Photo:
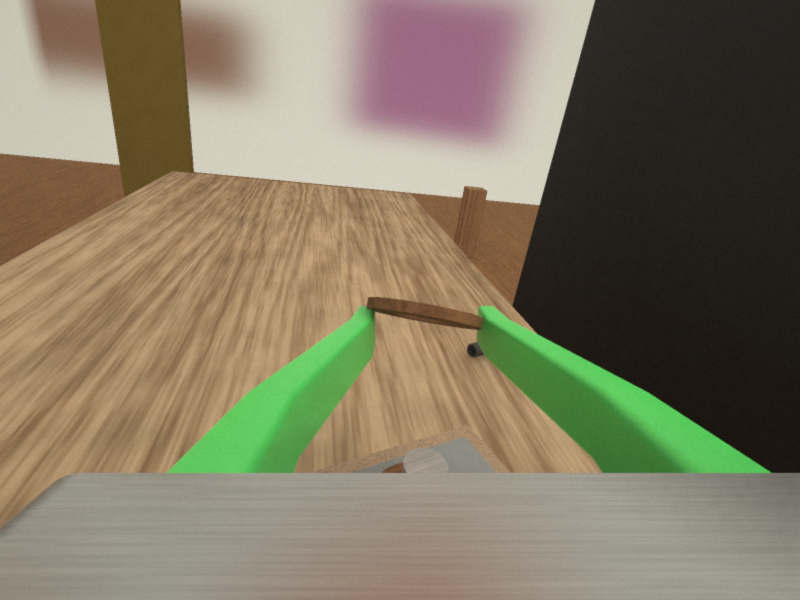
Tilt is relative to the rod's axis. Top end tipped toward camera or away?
away
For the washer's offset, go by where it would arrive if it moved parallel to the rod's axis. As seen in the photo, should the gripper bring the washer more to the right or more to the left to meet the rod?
It should bring it more to the right.
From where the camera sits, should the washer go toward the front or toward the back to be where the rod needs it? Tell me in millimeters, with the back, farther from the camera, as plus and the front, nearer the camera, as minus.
-7.0 mm
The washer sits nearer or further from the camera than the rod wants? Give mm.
Further, 7.0 mm.
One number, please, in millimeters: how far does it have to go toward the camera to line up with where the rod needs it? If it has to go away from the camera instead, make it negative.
+7.0 mm
